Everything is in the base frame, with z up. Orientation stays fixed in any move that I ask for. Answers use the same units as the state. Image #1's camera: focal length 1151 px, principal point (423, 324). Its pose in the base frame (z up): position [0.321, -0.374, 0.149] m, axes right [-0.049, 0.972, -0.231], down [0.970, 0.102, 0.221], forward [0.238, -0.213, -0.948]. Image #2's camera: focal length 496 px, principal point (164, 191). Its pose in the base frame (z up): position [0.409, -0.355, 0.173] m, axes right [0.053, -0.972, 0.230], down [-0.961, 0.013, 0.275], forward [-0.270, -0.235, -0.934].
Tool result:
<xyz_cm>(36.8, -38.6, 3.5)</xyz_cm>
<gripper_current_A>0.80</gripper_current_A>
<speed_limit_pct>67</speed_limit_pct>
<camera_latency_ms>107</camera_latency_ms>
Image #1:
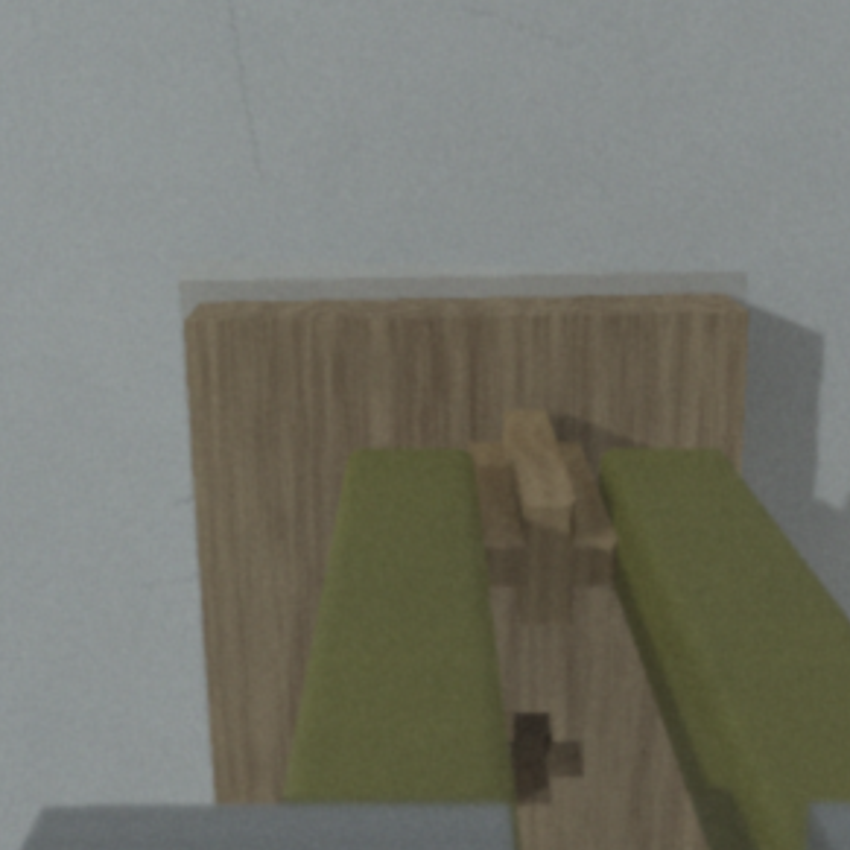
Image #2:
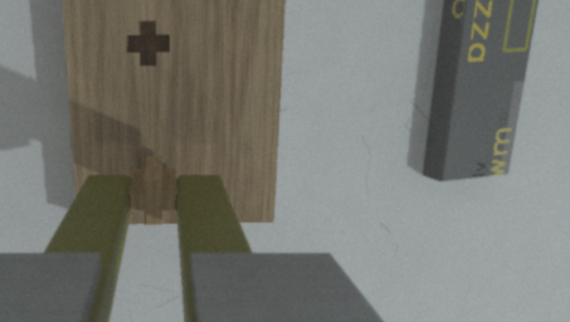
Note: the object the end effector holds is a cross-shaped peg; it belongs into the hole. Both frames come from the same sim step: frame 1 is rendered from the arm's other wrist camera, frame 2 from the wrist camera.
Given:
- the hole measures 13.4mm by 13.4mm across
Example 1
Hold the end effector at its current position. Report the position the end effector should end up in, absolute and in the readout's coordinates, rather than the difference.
(36.8, -38.6, 3.5)
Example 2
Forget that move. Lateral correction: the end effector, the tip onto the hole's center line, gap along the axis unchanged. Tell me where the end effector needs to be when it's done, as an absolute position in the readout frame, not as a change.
(40.9, -38.2, 3.5)
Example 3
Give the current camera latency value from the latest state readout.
107 ms
